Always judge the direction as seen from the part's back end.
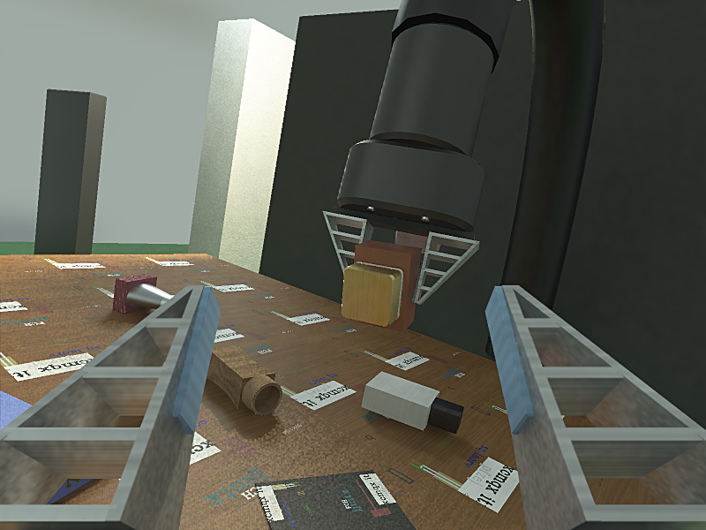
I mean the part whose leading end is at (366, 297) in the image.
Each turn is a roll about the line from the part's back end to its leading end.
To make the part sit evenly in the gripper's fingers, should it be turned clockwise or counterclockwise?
counterclockwise
